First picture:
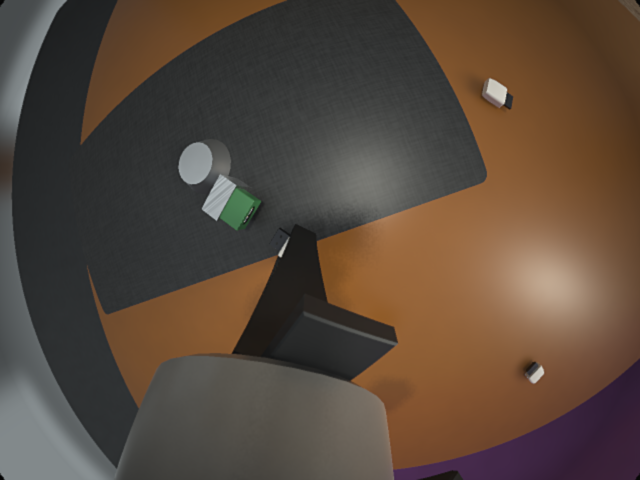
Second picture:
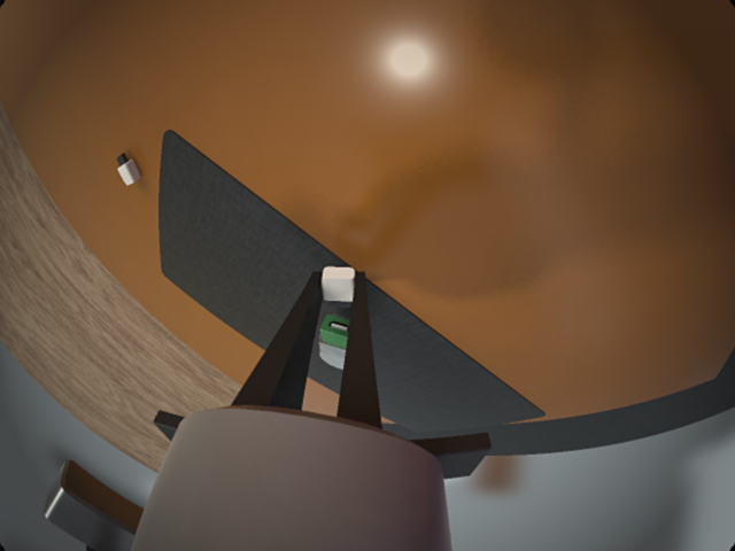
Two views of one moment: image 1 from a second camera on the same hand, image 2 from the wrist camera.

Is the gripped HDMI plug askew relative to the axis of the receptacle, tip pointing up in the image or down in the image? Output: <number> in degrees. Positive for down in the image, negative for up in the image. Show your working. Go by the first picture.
Tip at (274, 235)
10 mm back along its center line: (287, 243)
If it were straight, that would be at (287, 243)
The difference has a component of 0.0 px down in the image
At about 1.51 px/mm, that's 0.0 / 1.51 = 0.0 mm
Its back end leans asin(0.0 / 10) = 0° that way
=> 0

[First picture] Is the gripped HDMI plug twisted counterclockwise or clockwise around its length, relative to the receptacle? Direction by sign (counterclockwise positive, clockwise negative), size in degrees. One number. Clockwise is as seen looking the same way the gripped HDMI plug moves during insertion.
17

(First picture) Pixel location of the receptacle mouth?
(249, 215)

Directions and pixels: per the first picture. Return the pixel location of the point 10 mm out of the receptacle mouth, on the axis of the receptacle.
(260, 223)

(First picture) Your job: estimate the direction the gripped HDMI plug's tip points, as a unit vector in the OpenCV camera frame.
[-0.82, -0.57, -0.05]

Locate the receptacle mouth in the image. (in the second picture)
(339, 325)

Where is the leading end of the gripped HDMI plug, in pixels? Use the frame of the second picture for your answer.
(339, 304)

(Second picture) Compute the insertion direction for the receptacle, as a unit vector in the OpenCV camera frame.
[-0.01, 0.69, 0.73]

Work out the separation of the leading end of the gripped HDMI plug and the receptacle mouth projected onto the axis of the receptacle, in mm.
21.8 mm

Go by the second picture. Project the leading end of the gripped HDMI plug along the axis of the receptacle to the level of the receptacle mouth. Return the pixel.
(342, 324)

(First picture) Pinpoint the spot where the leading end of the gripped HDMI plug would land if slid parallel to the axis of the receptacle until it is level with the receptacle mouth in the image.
(249, 217)
